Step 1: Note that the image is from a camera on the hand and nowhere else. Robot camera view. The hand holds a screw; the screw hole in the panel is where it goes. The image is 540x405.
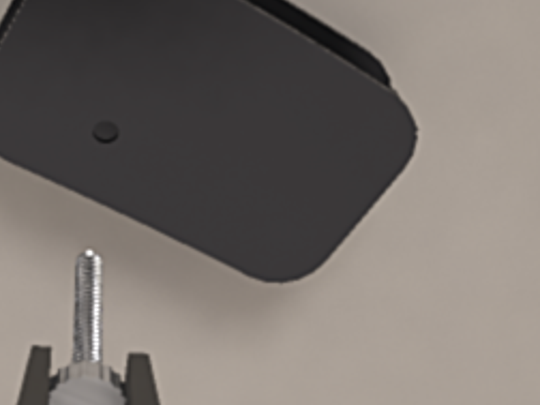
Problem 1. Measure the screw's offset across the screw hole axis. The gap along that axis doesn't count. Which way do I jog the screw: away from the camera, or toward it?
away
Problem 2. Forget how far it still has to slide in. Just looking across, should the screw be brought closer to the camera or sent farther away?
farther away
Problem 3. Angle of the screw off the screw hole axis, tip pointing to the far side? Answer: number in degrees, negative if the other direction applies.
0
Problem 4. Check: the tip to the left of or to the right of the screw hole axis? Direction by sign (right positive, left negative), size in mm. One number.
-3
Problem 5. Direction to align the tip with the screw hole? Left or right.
Right
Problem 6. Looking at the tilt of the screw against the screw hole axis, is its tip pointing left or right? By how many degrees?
0 deg
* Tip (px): [88, 261]
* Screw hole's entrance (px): [105, 132]
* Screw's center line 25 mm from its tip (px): [87, 377]
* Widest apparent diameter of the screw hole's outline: 26 px
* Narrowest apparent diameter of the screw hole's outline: 23 px
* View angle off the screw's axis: 35 deg
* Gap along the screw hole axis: 45 mm
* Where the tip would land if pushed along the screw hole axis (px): [90, 121]
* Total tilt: 0 deg
